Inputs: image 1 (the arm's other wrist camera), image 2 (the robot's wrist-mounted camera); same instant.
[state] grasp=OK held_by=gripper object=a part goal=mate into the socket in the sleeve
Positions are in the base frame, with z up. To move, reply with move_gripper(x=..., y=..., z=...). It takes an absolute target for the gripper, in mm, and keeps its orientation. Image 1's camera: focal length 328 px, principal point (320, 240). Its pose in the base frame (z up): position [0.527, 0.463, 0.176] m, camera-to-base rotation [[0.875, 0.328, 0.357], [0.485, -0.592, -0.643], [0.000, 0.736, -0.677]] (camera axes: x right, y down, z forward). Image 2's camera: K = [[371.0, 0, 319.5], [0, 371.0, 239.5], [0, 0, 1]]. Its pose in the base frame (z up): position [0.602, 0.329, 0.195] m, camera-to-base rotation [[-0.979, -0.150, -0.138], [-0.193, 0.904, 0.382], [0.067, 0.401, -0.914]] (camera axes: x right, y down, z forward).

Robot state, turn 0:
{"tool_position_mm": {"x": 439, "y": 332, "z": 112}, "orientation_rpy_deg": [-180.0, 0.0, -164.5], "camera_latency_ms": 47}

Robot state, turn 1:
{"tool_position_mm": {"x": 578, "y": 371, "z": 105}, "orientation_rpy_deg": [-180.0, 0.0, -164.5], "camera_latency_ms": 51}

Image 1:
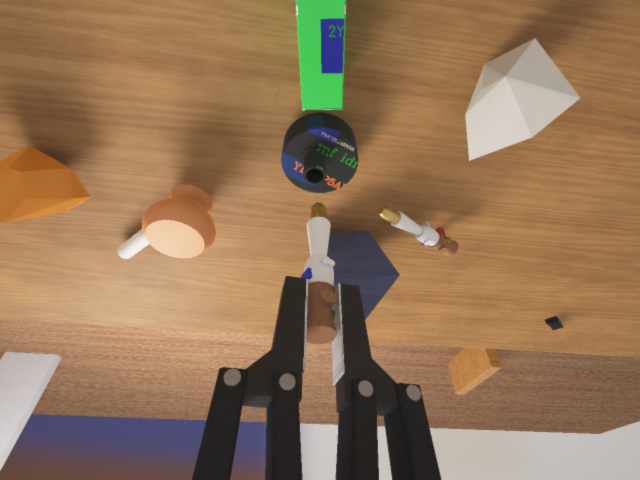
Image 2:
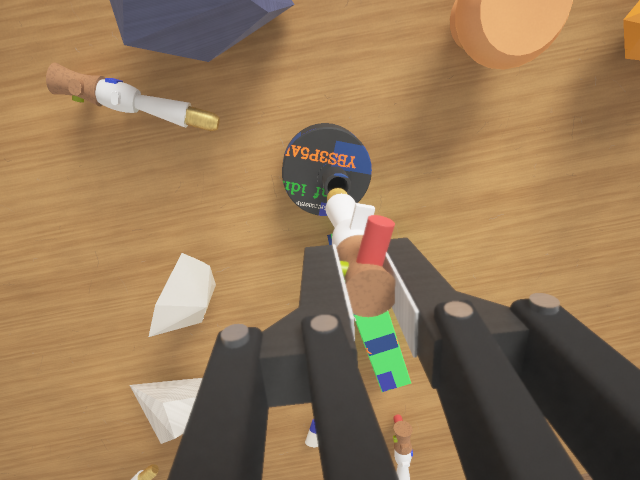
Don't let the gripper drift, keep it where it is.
move_gripper(x=578, y=371, z=105)
